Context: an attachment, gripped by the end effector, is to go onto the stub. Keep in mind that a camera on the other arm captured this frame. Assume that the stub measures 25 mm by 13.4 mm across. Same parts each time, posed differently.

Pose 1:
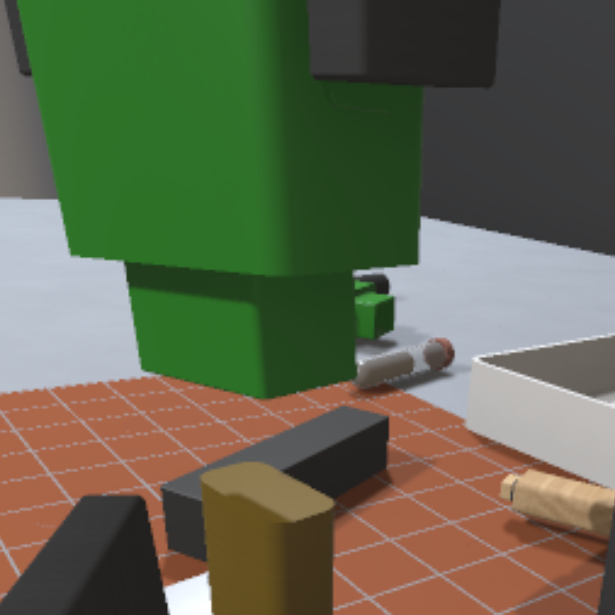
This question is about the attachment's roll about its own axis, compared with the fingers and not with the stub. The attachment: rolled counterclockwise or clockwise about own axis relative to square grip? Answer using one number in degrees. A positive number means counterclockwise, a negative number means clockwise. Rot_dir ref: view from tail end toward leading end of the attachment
0
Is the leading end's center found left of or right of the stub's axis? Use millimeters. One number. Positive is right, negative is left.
-2.1
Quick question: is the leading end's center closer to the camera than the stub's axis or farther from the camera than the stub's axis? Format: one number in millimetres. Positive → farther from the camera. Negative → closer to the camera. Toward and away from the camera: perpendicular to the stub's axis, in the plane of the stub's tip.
-2.1
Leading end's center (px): (247, 374)
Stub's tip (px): (265, 489)

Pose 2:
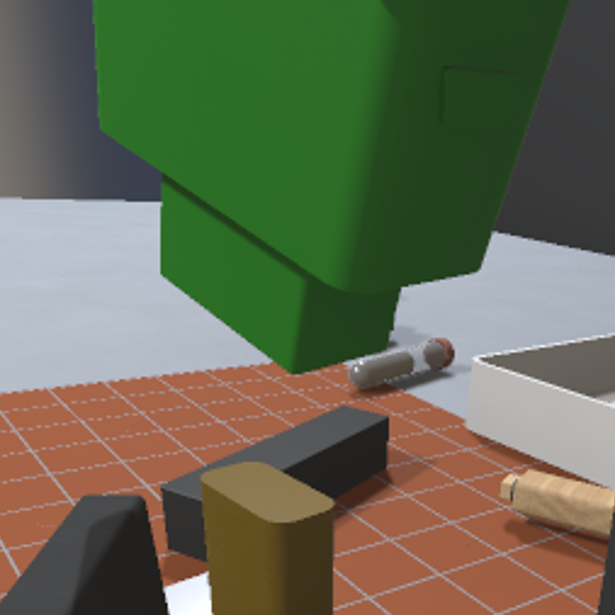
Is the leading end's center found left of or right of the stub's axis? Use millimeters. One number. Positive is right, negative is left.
2.1
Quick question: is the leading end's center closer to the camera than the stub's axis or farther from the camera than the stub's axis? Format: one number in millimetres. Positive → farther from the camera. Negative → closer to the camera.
-4.2
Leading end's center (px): (273, 312)
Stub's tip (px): (265, 489)
